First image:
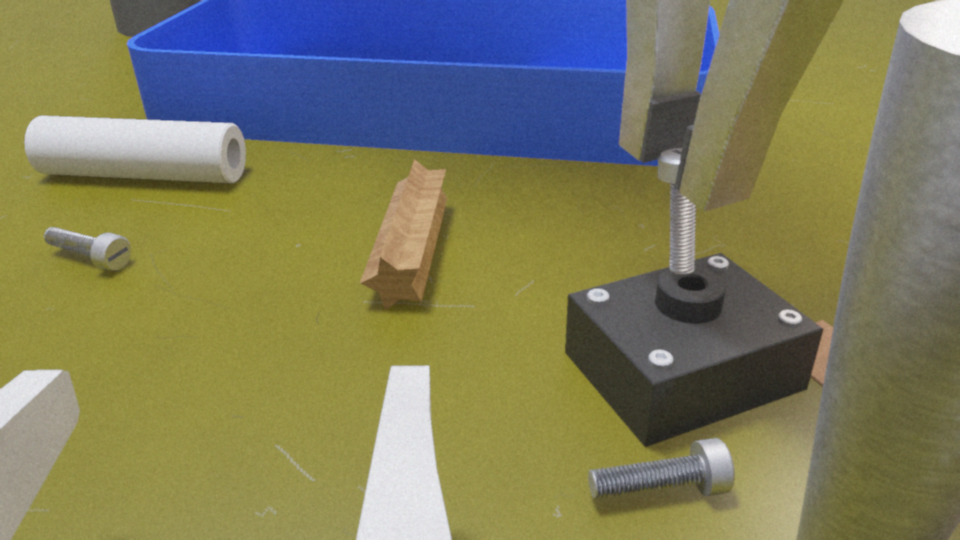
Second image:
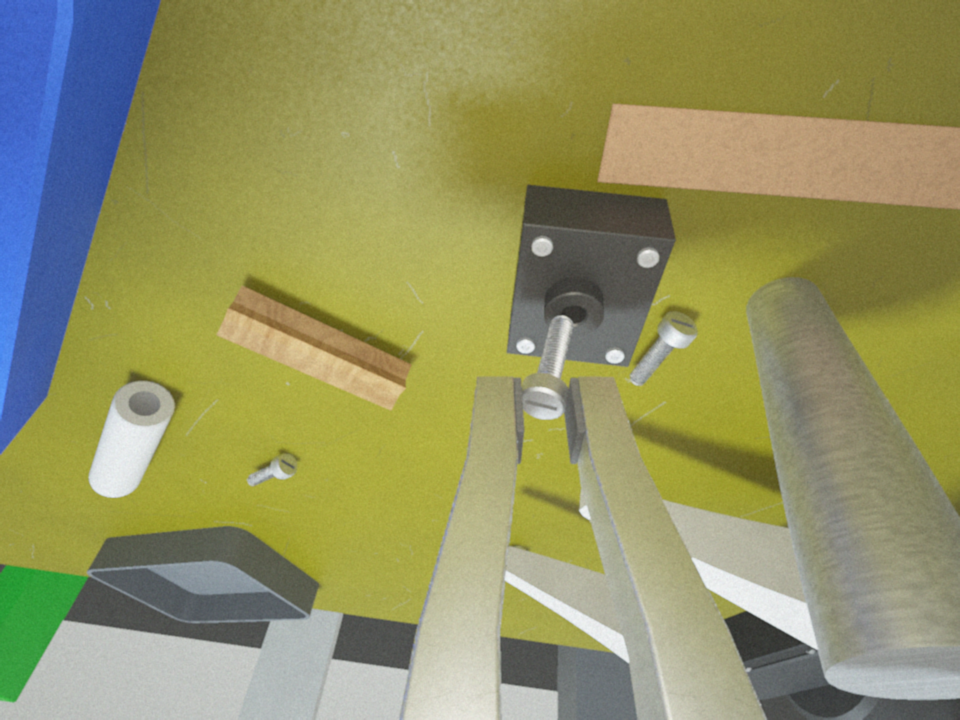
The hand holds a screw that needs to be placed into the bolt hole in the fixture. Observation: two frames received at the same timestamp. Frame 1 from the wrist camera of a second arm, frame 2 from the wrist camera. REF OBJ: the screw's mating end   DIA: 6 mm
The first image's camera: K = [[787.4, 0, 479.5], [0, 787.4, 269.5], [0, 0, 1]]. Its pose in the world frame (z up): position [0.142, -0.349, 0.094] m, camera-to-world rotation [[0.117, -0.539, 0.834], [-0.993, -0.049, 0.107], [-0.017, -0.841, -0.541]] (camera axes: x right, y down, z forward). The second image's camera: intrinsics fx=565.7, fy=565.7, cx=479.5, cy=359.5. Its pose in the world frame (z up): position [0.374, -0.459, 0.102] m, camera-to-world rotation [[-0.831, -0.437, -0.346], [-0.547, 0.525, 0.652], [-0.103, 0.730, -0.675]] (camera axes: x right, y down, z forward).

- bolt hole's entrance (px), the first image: (691, 282)
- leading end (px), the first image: (681, 269)
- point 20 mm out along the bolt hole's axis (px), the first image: (703, 209)
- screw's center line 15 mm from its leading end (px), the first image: (682, 211)
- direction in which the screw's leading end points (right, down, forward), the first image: [0.09, 0.91, 0.41]
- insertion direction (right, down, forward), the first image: [0.02, 0.84, 0.54]
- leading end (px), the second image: (562, 323)
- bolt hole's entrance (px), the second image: (573, 316)
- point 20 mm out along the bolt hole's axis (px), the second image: (574, 371)
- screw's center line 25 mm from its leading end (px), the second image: (544, 392)
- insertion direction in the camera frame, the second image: [0.10, -0.73, 0.68]
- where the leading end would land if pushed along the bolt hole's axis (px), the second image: (562, 318)
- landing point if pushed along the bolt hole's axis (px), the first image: (680, 277)
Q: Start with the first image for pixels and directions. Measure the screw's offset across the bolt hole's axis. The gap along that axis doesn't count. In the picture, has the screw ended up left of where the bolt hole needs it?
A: Yes
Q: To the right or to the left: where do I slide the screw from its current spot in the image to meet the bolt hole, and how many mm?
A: To the right, 2.7 mm
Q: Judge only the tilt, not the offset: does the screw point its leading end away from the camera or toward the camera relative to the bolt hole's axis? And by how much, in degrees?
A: toward, 7°
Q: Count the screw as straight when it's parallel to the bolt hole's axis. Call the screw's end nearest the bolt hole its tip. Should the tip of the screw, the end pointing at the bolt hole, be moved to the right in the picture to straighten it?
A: No
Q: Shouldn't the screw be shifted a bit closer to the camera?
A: Yes
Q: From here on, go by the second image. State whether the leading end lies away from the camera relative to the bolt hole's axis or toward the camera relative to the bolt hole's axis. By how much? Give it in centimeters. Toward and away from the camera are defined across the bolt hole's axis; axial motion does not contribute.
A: away, 0.06 cm
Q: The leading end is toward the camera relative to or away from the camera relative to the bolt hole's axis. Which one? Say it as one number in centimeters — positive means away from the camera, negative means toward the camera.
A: 0.06
